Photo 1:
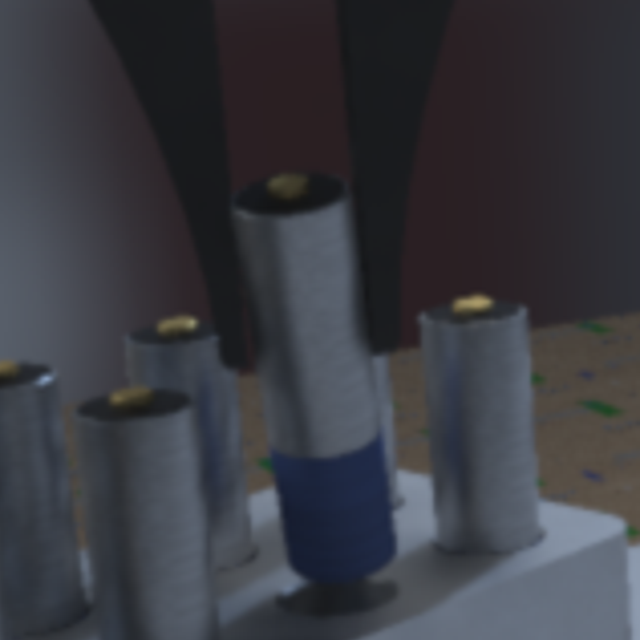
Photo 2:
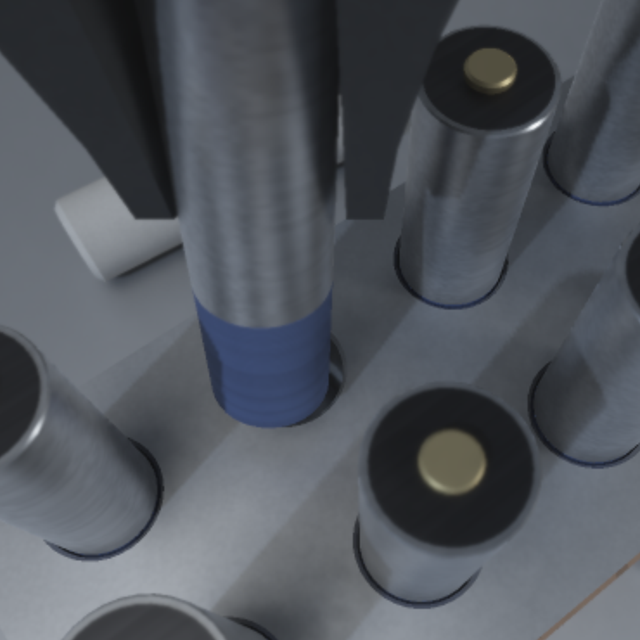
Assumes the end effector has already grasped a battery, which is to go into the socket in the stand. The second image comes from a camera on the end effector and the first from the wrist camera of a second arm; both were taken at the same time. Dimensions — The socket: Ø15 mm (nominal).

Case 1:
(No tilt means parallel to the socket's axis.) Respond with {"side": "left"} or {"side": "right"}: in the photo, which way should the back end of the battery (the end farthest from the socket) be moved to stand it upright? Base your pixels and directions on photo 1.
{"side": "right"}
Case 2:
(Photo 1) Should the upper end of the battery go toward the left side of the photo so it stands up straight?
No
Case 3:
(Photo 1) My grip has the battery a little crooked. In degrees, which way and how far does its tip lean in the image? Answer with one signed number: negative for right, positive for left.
-3°
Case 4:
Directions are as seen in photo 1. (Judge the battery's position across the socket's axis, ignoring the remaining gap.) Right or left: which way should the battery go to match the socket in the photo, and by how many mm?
Left, 1 mm
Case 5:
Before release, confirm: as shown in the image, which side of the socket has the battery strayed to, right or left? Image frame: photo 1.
Right
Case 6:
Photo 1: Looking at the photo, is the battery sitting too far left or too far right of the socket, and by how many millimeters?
Too far right, 1 mm
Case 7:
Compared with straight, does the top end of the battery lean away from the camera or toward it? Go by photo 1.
toward
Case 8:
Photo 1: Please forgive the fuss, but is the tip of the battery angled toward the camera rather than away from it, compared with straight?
No
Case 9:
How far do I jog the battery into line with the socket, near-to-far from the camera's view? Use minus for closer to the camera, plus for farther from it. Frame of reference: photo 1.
-3 mm
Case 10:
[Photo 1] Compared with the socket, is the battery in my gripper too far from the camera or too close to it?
It's too far from the camera.
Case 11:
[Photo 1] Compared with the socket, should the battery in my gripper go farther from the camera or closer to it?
It should go closer to the camera.
